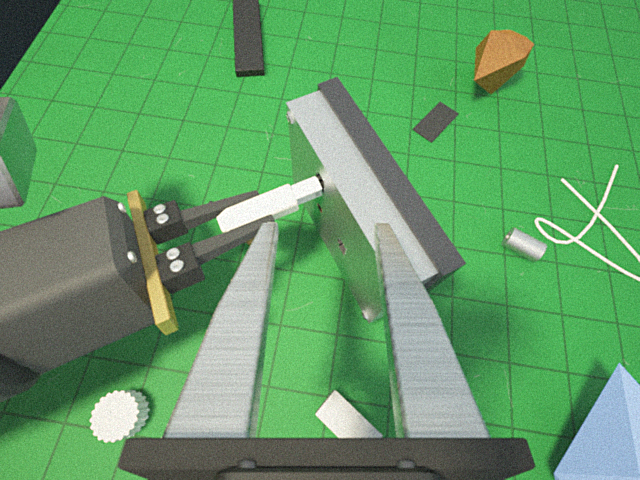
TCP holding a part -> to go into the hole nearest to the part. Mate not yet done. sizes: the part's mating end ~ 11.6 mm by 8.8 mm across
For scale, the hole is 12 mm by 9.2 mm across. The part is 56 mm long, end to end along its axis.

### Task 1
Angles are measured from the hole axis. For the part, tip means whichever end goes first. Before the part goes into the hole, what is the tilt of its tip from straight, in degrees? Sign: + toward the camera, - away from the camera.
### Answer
+6°

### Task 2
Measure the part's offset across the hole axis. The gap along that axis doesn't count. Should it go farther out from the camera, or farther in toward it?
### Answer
Farther in toward the camera, 3.6 mm.

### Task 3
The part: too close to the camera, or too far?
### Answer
Too far

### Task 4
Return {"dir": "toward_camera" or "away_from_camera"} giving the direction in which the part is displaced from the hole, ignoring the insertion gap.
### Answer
{"dir": "away_from_camera"}

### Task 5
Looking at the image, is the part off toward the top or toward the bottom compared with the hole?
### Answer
It's off toward the bottom of the image.
